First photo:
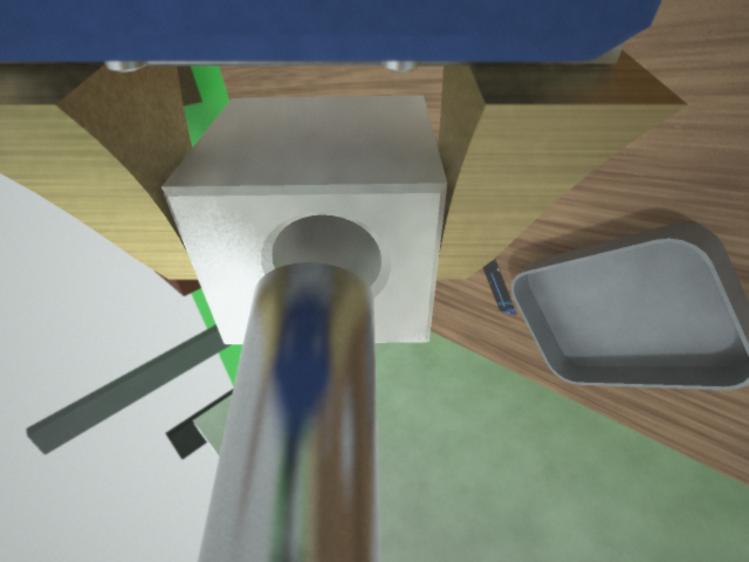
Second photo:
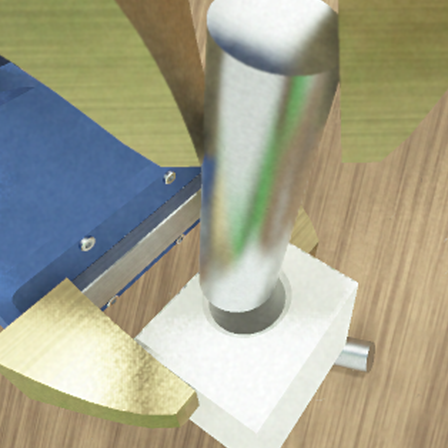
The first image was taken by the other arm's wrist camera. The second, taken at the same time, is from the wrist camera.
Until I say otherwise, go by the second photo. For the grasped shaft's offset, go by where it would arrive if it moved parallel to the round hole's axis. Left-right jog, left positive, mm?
-1.9 mm
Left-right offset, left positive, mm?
1.9 mm
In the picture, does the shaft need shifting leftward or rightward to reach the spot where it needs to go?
It needs shifting rightward.
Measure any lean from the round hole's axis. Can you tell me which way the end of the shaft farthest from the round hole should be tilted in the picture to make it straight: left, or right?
Left
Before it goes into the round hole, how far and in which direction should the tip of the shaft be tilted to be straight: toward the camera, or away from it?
6° toward the camera
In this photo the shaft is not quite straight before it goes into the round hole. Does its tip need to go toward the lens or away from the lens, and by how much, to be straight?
Toward the lens, 6°
